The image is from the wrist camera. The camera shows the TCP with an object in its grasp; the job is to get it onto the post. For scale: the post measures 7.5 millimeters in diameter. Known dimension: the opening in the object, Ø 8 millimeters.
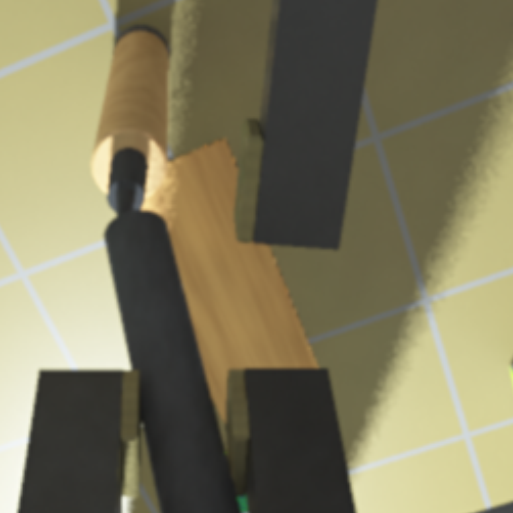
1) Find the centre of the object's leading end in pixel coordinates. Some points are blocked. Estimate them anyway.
[135, 231]

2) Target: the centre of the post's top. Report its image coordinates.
[123, 222]

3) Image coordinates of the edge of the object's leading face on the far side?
[130, 254]

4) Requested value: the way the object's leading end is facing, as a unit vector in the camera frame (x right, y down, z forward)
[-0.20, -0.81, 0.55]

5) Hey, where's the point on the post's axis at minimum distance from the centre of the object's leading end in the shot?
[121, 240]

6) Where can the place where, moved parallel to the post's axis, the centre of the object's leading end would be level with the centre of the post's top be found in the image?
[136, 213]

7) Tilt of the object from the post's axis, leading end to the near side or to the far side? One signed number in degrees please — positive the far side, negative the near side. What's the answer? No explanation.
-21.2

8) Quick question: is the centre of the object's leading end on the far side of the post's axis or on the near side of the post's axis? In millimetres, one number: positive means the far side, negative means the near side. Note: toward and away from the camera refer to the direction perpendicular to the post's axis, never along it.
-1.8

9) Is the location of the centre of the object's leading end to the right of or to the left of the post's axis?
Right

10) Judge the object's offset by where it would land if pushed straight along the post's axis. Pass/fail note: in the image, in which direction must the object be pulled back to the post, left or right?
Left

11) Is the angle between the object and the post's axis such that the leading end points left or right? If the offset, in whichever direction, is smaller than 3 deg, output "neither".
Left
